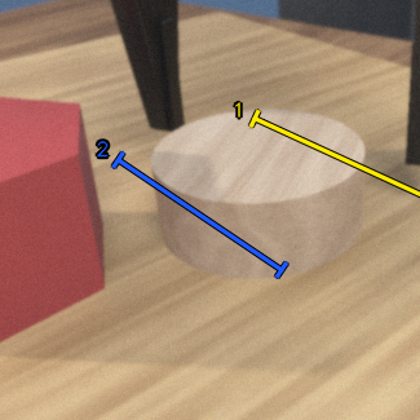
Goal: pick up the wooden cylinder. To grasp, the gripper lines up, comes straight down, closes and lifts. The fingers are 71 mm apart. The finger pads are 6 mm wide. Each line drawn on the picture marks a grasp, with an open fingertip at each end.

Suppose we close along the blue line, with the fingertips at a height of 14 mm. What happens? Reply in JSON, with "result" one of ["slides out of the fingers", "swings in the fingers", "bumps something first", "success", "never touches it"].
{"result": "slides out of the fingers"}
